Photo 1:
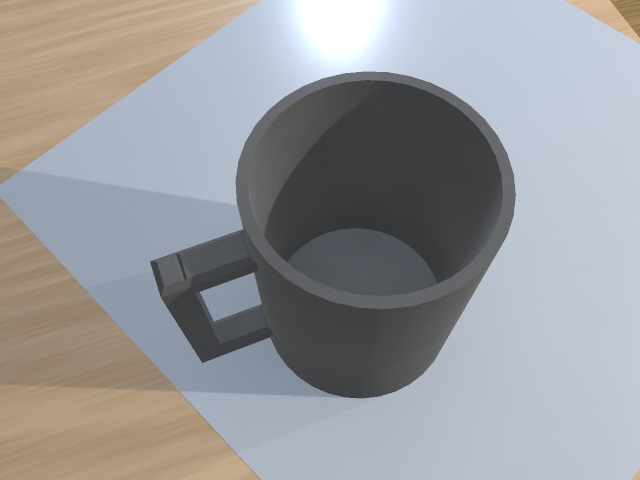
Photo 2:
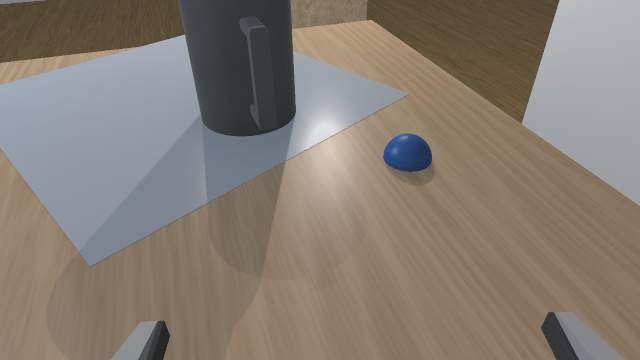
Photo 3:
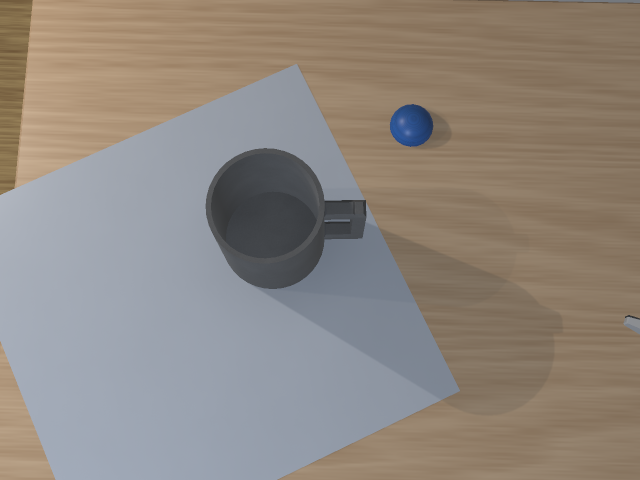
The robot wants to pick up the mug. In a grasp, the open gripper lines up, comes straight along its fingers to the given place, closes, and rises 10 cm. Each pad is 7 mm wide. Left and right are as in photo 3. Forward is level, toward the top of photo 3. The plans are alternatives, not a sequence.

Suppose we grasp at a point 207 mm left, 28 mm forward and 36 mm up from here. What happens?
The fingers miss it, and close on air.

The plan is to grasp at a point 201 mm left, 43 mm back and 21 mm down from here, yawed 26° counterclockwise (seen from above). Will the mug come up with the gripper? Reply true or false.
false

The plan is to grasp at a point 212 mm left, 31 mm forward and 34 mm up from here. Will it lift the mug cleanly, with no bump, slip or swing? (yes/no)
no

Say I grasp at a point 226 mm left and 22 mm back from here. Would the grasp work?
No.

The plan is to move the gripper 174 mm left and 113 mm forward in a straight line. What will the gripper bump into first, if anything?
Nothing

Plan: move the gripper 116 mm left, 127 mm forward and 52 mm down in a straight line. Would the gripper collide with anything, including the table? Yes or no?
Yes

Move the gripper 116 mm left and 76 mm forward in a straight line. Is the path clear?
Yes.

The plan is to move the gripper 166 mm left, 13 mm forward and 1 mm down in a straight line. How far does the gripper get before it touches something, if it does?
All the way

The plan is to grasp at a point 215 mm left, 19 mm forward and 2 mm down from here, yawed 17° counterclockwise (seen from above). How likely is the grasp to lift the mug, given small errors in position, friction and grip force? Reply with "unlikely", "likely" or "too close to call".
likely
